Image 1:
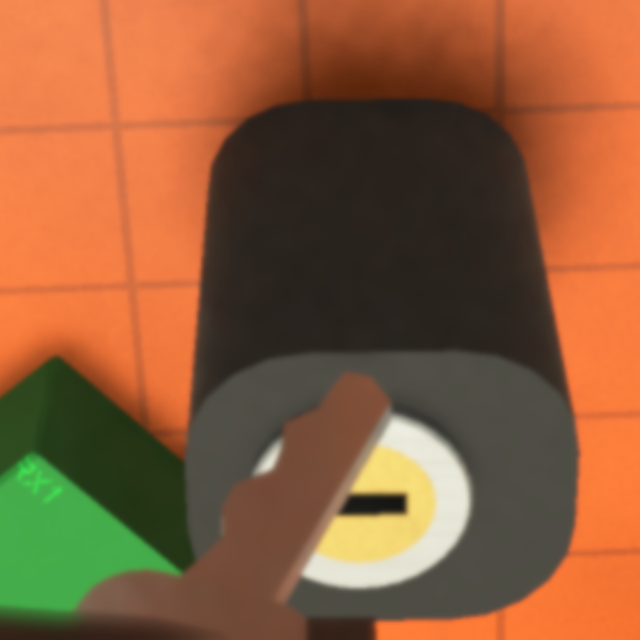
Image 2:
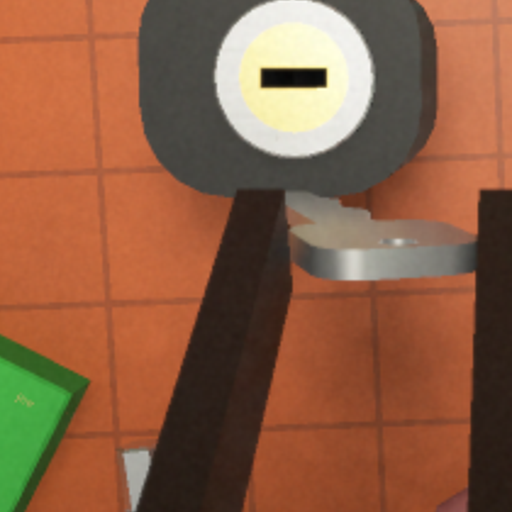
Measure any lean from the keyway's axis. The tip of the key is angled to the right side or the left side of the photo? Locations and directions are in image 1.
It is angled to the right side.
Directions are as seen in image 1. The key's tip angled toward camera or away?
away
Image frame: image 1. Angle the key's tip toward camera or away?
toward
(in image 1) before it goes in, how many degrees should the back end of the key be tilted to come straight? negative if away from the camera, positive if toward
-5°
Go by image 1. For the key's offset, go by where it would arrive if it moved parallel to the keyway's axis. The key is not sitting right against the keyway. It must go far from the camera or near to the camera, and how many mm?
Far from the camera, by 16 mm.
